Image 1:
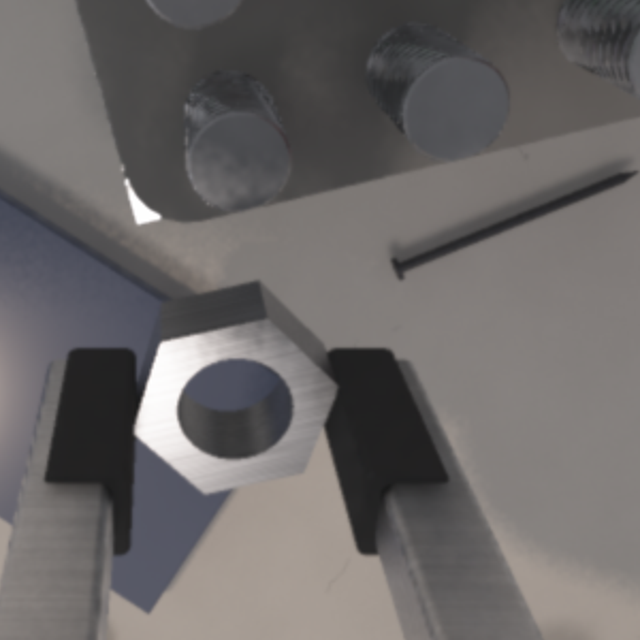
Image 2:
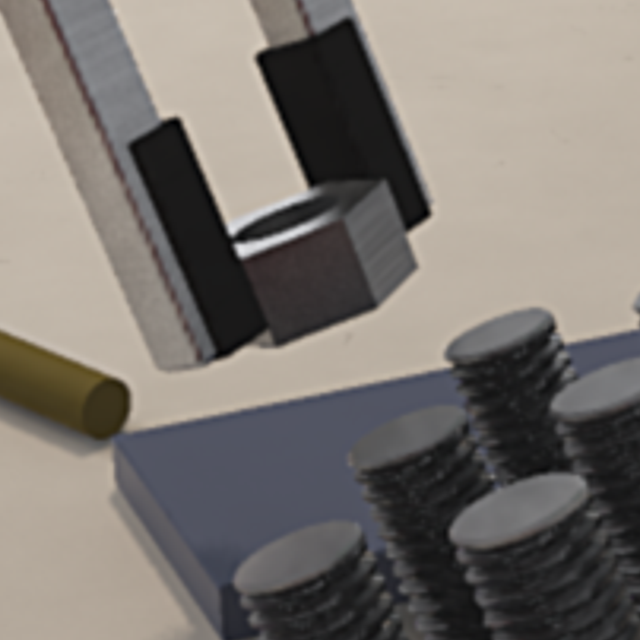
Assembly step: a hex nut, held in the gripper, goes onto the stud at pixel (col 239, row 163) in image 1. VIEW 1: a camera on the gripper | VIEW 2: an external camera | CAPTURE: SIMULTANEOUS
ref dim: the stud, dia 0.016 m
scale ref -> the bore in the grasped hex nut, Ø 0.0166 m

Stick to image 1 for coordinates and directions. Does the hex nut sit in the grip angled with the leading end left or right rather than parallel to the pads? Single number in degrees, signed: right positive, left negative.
0
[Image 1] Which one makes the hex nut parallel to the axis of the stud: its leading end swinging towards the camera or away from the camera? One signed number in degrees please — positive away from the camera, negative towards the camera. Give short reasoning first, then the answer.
If it were straight, the hex nut would be seen about 30° from end-on
It's seen about 28° from end-on
Its tail end leans 30 - 28 = 2° towards the camera, so its leading end points away from the camera
So: -2
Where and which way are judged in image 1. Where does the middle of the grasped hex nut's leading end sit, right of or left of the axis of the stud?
Left
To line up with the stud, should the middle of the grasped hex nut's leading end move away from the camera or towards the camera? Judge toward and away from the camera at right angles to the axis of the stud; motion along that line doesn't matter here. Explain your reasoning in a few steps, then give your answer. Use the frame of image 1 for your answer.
Image 1: leading end at (228, 364), stud at (239, 163)
Image 2: leading end at (320, 307), stud at (496, 331)
Let g be the gap along the axis, d the offset away from image 1's camera, and s the offset to the right in image 1
s ≈ -6.5 mm
In image 1 it looks 29.3 mm out along the axis: 0.31 g + 0.95 d + 0.07 s = 29.3
In image 2 it looks 12.2 mm out along the axis: 0.97 g + 0.13 d - 0.22 s = 12.2
Solving: g = 7.2 mm, d = 29.0 mm
So: Towards
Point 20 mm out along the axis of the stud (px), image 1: (250, 211)
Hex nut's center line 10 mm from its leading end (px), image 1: (233, 397)
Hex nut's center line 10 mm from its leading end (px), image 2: (294, 242)
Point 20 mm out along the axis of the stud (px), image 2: (440, 193)
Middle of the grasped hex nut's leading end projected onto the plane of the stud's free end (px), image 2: (340, 353)
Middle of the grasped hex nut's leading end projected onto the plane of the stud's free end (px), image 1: (226, 342)
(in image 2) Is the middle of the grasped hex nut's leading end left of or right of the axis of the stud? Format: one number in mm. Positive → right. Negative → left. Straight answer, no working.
-20.7
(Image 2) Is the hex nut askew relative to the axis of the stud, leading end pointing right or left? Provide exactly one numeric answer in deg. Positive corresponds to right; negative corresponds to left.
-1
